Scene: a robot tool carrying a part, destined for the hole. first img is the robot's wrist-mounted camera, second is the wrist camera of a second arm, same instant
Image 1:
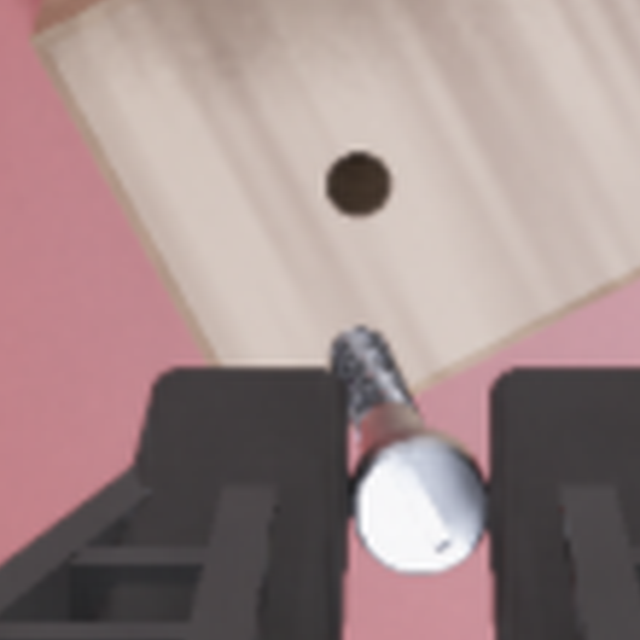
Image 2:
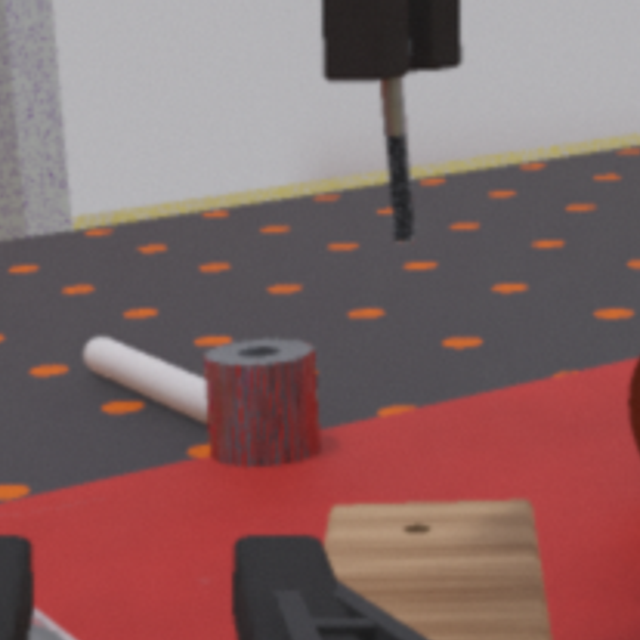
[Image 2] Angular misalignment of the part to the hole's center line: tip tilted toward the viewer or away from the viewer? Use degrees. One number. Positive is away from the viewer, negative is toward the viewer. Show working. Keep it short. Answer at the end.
If it were straight, the part would be seen about 80° from end-on
It's seen about 76° from end-on
Its back end leans 80 - 76 = 4° toward the viewer, so its tip points away from the viewer
Answer: 4
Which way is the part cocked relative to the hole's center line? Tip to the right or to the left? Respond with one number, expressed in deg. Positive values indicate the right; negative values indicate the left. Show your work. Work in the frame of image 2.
Tip at (405, 240)
20 mm back along its center line: (391, 86)
If it were straight, that would be at (397, 84)
The difference has a component of 6.4 px to the left
At about 8.04 px/mm, that's 6.4 / 8.04 = 0.8 mm
Its back end leans asin(0.8 / 20) = 2° that way, so its tip points to the right
Answer: 2
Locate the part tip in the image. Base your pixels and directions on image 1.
(359, 356)
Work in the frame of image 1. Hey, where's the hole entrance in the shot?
(359, 185)
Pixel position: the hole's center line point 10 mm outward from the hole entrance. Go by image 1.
(362, 222)
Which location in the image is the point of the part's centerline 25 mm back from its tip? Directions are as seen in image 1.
(420, 503)
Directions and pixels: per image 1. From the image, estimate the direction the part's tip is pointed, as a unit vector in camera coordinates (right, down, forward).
[-0.11, -0.17, 0.98]
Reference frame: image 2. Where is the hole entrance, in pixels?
(417, 529)
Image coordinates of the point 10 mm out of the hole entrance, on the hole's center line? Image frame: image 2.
(413, 457)
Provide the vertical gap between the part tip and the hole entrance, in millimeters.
38.8 mm
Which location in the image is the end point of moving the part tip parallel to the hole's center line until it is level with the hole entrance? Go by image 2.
(417, 527)
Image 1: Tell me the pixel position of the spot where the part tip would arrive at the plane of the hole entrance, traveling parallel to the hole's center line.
(345, 190)
